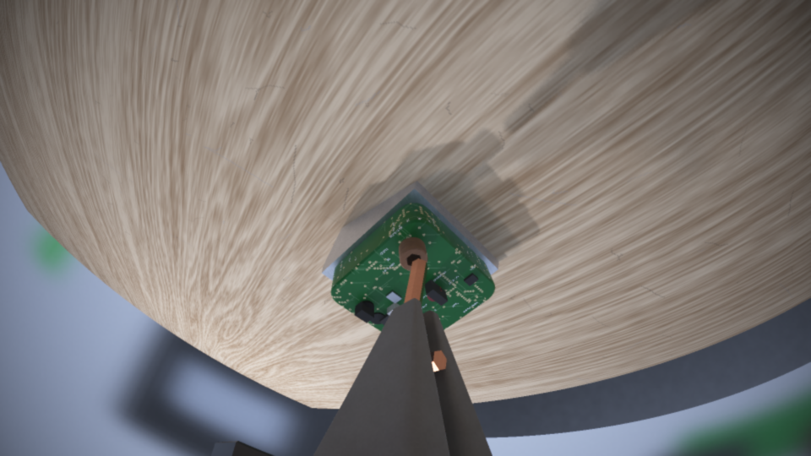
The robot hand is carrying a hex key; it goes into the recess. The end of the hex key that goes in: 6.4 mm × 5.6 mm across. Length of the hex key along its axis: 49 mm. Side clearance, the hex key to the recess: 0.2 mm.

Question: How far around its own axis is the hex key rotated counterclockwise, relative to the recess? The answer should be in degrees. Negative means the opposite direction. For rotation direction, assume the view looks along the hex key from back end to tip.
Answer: 0
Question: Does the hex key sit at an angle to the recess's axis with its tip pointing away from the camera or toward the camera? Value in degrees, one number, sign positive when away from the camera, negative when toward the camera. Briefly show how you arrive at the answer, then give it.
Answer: If it were straight, the hex key would be seen about 37° from end-on
It's seen about 48° from end-on
Its back end leans 48 - 37 = 11° away from the camera, so its tip points toward the camera
=> -11
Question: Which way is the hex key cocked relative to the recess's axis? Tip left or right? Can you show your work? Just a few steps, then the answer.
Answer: Tip at (420, 263)
10 mm back along its center line: (416, 282)
If it were straight, that would be at (423, 279)
The difference has a component of 6.9 px left
At about 2.67 px/mm, that's 6.9 / 2.67 = 2.6 mm
Its back end leans asin(2.6 / 10) = 15° that way, so its tip points right
=> right
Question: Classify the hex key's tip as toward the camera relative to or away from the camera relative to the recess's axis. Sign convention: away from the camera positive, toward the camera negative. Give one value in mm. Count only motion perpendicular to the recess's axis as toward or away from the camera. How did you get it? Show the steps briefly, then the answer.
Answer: Tip at (420, 263), recess at (413, 260)
Gap along the axis ≈ 4.8 mm
Pushed straight in, it lands at (419, 256)
Its miss has a component of 2.9 px toward the camera
Scale that way ≈ 1.98 px/mm
Offset = 2.9 / 1.98 = 1.5 mm
=> -1.5
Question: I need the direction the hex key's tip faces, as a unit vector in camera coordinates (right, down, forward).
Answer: [0.16, -0.66, 0.73]
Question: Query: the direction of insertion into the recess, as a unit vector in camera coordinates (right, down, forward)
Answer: [-0.07, -0.50, 0.86]
